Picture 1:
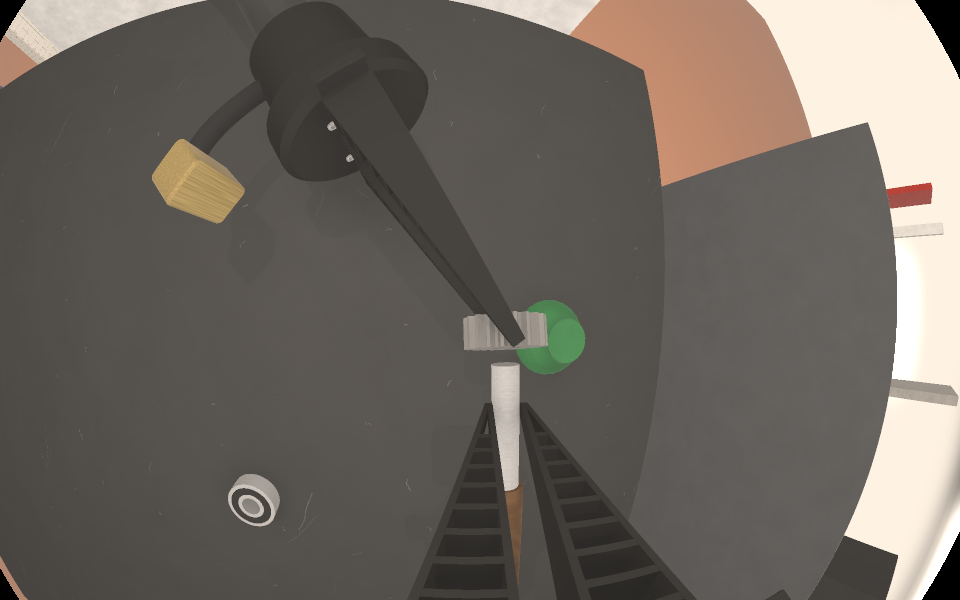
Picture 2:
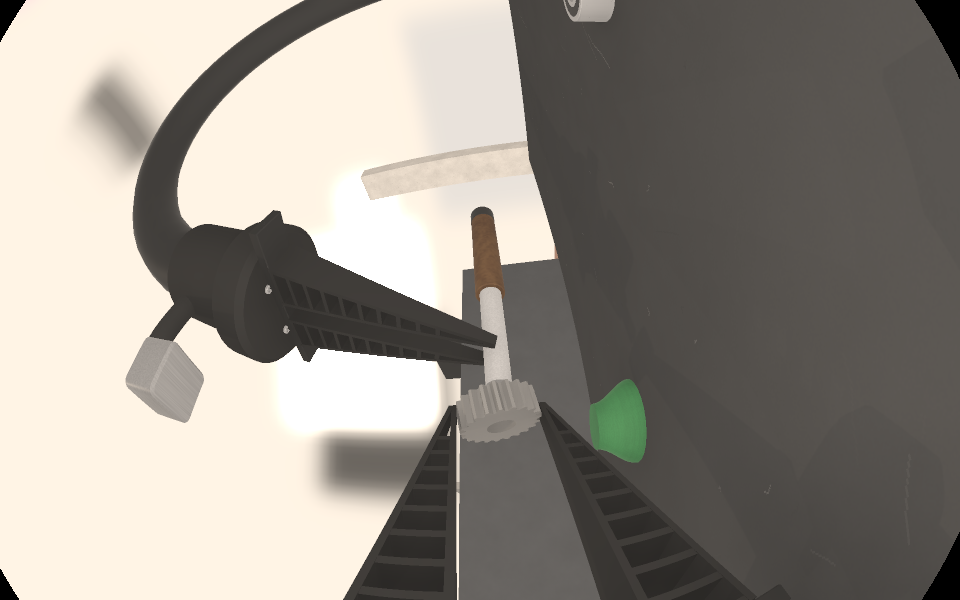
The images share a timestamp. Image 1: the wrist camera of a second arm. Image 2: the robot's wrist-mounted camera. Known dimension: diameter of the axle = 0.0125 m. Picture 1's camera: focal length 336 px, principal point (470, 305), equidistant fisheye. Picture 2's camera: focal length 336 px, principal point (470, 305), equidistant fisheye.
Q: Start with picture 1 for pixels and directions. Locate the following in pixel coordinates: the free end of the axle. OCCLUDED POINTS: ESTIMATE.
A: (505, 364)
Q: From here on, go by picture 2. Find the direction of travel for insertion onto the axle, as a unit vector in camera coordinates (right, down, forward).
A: [-0.03, -0.72, 0.69]
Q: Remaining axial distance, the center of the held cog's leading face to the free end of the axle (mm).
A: 7.5 mm
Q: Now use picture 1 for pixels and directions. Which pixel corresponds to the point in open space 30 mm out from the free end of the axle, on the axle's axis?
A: (503, 296)
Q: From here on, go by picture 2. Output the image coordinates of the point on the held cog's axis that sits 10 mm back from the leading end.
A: (499, 420)
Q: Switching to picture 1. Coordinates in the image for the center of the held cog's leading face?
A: (505, 348)
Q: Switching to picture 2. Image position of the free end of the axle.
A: (498, 386)
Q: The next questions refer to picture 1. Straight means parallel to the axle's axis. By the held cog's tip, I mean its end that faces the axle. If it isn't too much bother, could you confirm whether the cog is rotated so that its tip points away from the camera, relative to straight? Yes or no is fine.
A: No
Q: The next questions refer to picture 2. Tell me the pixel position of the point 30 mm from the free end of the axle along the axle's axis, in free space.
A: (504, 446)
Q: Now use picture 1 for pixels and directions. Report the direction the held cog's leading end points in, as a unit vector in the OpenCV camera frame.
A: [0.03, 0.98, -0.18]
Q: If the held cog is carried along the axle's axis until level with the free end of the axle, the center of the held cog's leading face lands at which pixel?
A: (506, 365)
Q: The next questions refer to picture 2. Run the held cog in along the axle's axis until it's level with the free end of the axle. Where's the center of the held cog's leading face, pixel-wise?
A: (493, 386)
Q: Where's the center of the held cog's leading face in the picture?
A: (494, 400)
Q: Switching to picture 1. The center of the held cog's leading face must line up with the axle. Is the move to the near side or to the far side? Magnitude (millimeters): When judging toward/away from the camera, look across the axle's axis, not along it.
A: far side, 2.4 mm
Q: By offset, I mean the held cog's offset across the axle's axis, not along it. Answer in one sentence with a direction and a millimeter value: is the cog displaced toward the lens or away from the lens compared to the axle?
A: It is displaced 2.4 mm toward the lens.
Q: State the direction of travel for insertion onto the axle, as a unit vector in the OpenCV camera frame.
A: [0.02, 1.00, -0.02]
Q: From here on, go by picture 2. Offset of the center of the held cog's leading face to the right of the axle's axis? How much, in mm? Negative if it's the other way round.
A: -2.4
